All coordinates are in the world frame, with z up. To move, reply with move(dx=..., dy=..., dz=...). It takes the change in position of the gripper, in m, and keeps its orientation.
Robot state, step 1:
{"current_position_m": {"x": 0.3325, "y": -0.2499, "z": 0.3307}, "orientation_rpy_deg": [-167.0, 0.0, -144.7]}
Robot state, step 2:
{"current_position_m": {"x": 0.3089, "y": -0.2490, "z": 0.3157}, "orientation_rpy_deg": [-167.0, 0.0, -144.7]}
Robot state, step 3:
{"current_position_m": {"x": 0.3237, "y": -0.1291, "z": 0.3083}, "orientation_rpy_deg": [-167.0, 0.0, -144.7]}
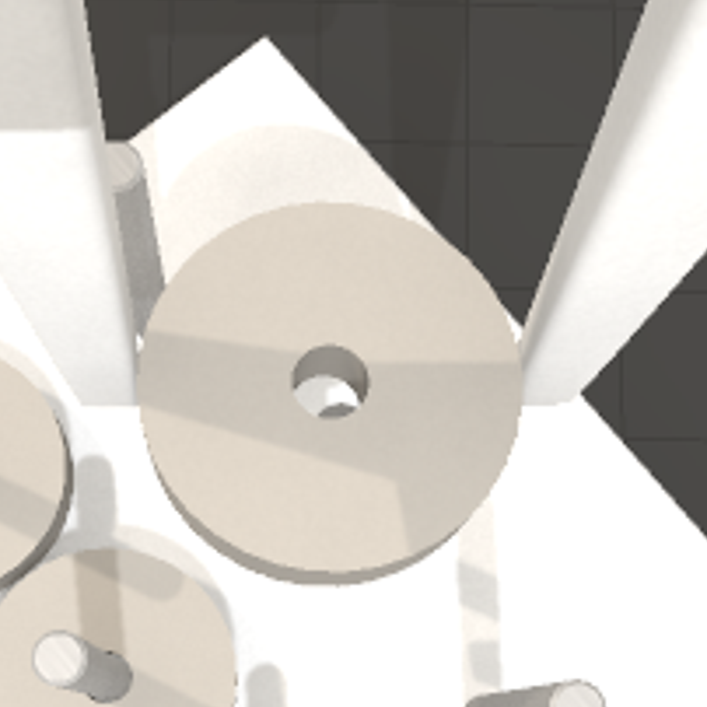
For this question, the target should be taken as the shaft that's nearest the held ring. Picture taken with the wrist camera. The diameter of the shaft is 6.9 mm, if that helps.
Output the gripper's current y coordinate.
-0.1291
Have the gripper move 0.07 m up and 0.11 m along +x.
move(dx=0.1100, dy=0.0000, dz=0.0700)
